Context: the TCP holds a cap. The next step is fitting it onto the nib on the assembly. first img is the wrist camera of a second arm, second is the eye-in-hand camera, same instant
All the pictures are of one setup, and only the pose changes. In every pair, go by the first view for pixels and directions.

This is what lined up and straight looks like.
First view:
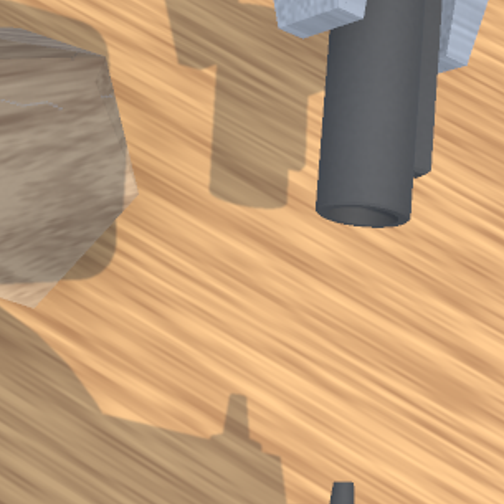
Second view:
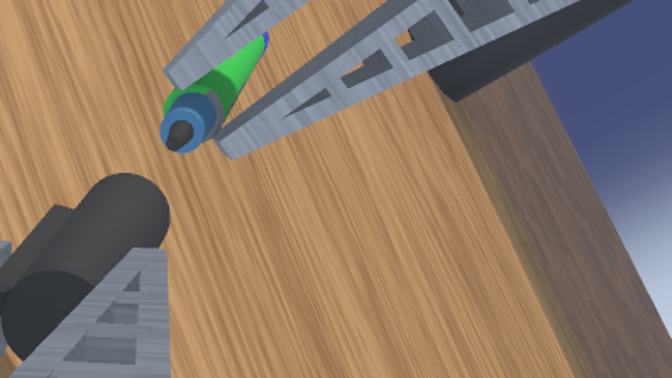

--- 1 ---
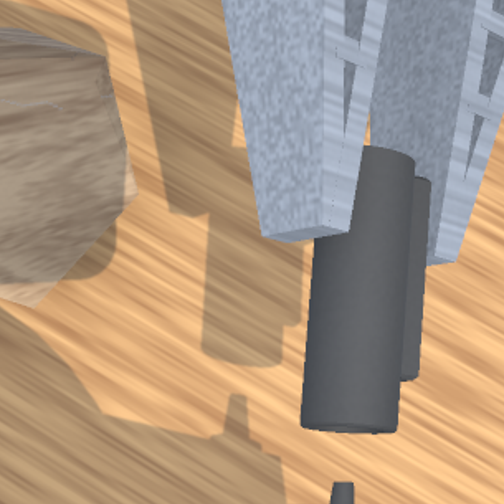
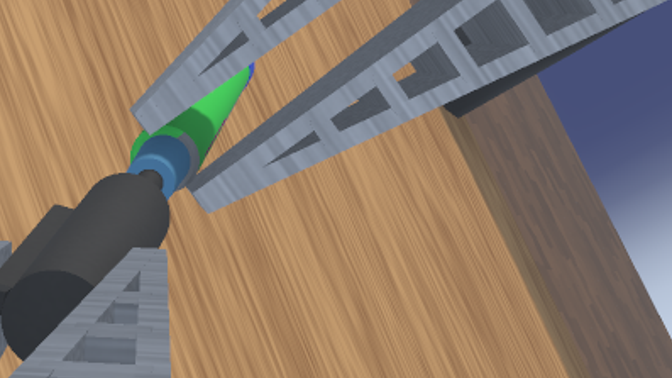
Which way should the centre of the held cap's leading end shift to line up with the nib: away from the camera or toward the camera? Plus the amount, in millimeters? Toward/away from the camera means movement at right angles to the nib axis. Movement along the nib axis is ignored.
0 mm

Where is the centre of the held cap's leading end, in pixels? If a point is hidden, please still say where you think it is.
(348, 429)

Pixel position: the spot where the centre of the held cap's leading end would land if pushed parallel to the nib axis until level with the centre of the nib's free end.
(344, 482)

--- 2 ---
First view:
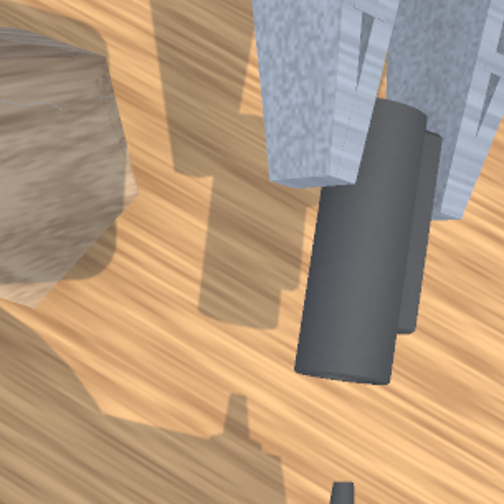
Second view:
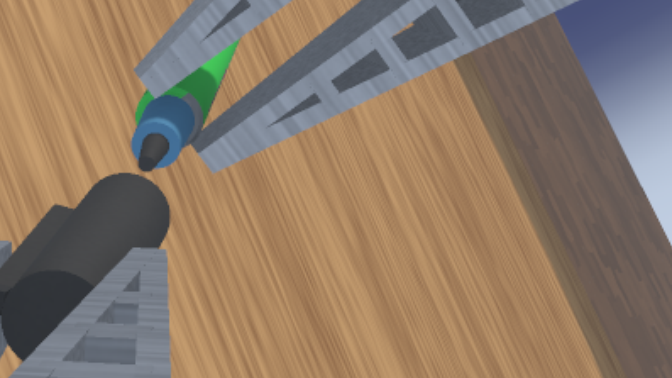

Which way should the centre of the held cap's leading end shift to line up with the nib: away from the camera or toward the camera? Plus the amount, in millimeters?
1 mm toward

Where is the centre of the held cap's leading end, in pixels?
(342, 378)

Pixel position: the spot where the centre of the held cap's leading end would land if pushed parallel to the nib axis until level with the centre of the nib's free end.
(334, 482)

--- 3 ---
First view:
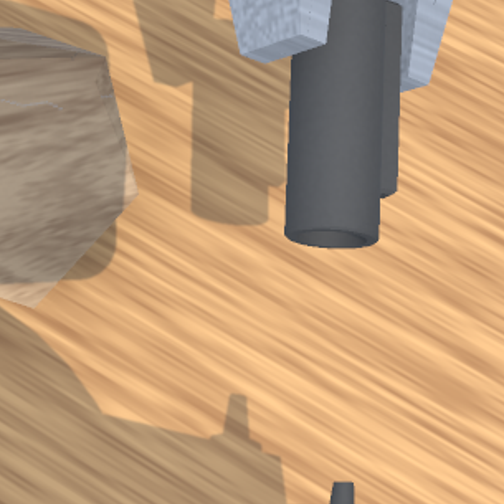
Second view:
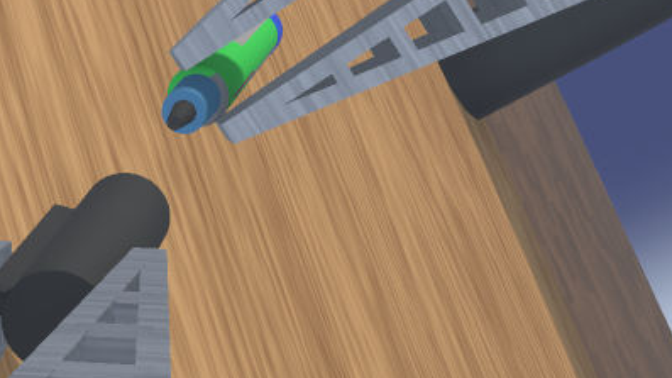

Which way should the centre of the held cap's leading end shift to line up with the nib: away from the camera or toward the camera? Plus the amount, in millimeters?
3 mm toward

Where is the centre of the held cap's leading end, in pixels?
(332, 239)

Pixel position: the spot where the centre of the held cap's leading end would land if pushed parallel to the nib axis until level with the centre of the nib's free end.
(313, 481)

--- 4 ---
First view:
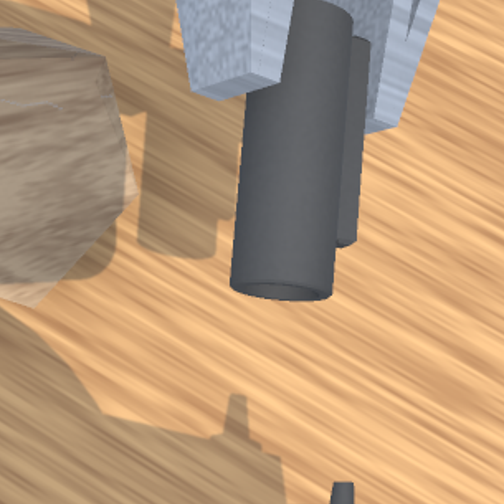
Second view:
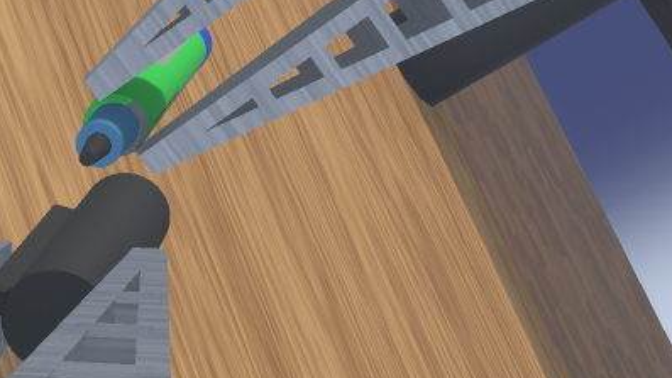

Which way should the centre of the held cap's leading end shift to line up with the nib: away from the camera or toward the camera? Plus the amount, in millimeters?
6 mm away

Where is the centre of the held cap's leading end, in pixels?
(281, 292)

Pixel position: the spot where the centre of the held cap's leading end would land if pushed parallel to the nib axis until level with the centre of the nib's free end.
(266, 476)

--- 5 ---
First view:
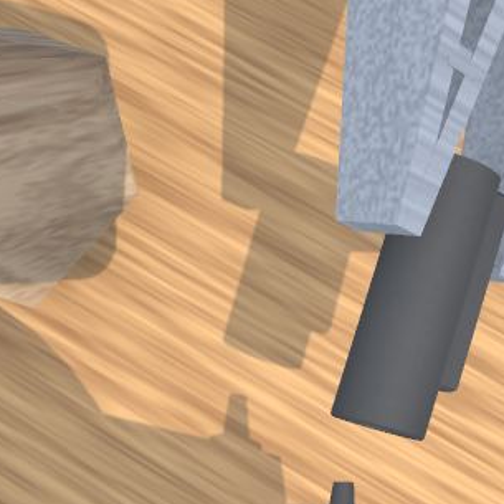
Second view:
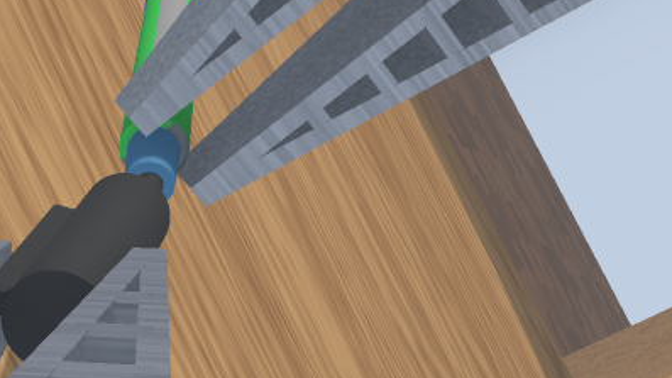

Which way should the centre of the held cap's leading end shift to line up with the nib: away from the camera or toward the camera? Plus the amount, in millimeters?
1 mm away

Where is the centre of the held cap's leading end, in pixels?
(376, 428)

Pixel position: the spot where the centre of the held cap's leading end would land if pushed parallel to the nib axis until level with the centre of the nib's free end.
(373, 483)
